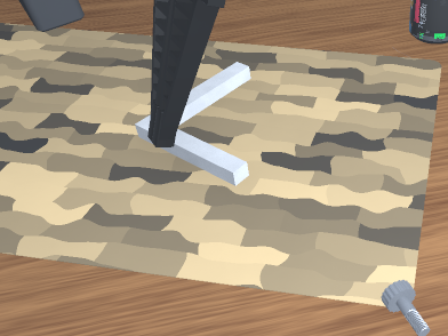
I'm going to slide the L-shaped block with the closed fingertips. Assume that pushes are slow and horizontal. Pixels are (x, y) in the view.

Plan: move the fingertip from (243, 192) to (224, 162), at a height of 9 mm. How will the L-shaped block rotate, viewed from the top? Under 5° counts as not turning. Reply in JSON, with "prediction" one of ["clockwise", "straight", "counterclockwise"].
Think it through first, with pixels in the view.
In the view, it goes mostly up.
The center of mass is at (197, 121).
The push's line passes through the center of mass.
Pushing up, through the center of mass, slides it with almost no turn.
Answer: {"prediction": "straight"}
